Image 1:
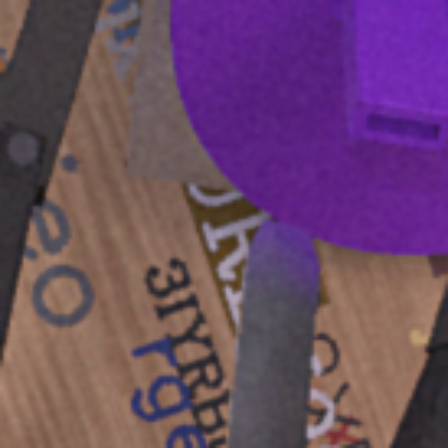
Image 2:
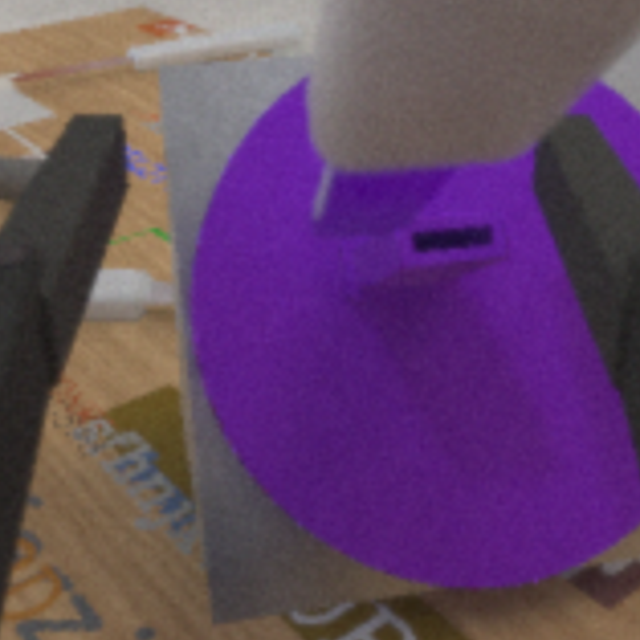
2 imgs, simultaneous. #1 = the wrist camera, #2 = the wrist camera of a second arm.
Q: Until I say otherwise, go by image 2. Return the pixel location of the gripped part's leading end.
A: (354, 233)

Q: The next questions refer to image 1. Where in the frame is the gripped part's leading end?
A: (285, 226)

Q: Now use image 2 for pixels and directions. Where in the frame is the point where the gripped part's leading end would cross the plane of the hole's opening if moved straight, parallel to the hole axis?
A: (320, 259)

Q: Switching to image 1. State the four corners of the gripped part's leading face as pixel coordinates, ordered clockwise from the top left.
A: (264, 218), (308, 230), (306, 235), (262, 223)

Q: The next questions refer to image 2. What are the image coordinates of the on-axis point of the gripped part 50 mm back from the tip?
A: (413, 124)

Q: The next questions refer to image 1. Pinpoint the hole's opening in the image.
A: (402, 127)

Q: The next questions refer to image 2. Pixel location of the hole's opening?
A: (453, 238)

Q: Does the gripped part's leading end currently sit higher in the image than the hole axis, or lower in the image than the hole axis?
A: lower

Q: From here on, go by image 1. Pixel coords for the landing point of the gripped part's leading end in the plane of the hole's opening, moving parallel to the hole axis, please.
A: (282, 111)

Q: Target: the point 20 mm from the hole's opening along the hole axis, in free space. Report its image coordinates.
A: (410, 214)

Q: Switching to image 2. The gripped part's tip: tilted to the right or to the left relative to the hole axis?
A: right

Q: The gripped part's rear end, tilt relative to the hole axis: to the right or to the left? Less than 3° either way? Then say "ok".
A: left

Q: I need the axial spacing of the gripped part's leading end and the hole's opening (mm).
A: 26.0 mm

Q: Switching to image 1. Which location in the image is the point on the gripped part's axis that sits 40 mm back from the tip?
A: (268, 416)

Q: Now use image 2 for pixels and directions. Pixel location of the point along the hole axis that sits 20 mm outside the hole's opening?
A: (495, 217)

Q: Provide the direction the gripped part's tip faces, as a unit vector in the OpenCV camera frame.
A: [-0.04, 0.24, 0.97]

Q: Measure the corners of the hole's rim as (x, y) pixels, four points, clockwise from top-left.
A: (411, 232), (491, 224), (494, 244), (414, 253)
